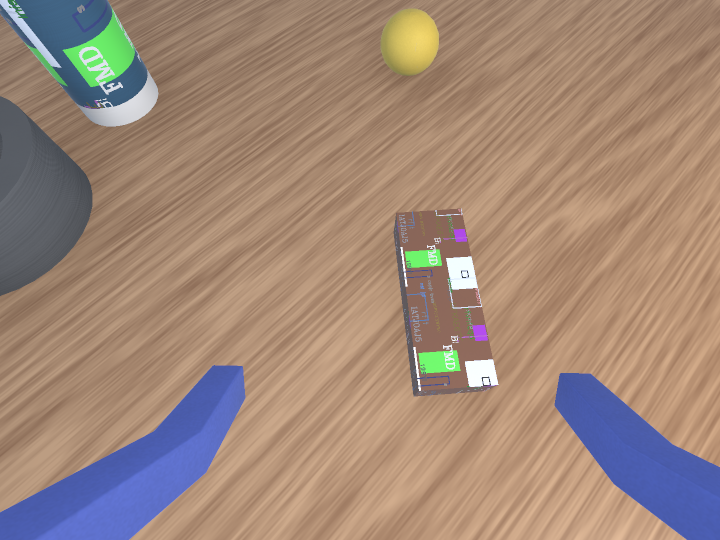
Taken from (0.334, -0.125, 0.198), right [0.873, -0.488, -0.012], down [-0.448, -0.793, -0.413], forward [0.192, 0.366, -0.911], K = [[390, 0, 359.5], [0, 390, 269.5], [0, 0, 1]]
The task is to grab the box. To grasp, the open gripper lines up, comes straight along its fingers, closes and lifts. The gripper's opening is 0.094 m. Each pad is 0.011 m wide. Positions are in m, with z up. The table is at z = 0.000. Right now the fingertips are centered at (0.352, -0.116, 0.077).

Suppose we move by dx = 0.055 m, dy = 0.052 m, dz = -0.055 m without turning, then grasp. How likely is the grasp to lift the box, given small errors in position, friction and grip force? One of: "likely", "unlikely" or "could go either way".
likely
